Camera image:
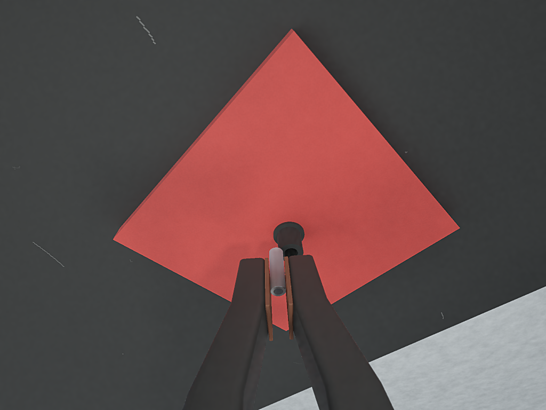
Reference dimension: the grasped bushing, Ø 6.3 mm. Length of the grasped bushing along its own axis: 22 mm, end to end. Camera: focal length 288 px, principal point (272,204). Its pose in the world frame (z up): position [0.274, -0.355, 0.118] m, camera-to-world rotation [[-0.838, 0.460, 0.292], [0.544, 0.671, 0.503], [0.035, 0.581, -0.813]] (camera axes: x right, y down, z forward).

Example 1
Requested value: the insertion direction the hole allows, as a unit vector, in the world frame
[0.00, 0.00, -1.00]
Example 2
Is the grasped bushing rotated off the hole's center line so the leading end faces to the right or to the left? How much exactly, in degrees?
0 degrees
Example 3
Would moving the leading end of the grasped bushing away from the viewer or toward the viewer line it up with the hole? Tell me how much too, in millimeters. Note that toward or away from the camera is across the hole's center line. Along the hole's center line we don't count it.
Away, 3 mm
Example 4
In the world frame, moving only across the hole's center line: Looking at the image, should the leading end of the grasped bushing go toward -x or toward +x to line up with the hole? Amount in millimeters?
-x, 5 mm
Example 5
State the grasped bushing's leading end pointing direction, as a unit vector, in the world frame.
[0.00, 0.00, -1.00]
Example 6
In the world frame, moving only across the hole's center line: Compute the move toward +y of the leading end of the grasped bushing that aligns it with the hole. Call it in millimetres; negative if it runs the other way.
6
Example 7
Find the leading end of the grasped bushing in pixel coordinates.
(275,252)
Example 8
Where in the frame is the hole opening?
(291,253)
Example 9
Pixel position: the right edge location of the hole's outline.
(297,252)
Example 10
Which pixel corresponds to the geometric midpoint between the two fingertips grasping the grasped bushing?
(277,275)
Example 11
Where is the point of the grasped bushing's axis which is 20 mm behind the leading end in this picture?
(278,288)
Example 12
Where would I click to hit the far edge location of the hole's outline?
(291,258)
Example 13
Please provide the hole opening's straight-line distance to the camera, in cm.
13.6 cm
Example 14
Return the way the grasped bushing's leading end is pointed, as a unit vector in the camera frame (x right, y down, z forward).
[-0.03, -0.58, 0.81]
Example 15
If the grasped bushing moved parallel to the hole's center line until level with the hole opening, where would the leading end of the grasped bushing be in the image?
(275,250)
